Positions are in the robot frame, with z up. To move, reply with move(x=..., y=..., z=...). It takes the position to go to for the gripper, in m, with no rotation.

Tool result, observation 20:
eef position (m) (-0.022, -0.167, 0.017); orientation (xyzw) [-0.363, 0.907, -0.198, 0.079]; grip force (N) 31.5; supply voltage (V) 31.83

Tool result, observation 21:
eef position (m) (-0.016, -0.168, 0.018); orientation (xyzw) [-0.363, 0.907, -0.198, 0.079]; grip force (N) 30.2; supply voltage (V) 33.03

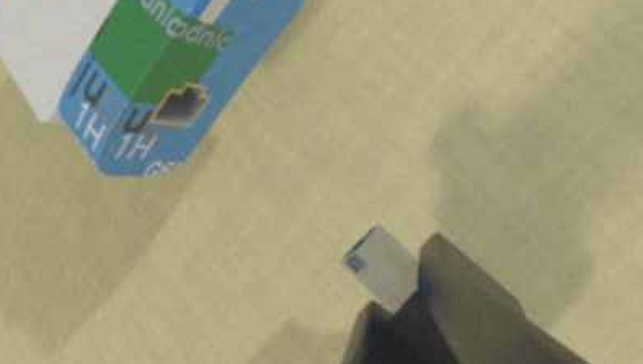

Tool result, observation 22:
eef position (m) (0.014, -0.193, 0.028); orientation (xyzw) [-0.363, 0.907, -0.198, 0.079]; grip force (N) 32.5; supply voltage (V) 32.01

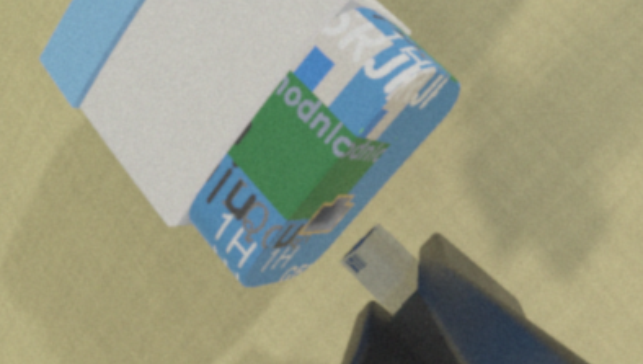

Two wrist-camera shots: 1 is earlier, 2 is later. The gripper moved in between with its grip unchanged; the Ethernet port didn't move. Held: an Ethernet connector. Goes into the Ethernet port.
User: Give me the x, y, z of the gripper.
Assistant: (0.014, -0.193, 0.028)
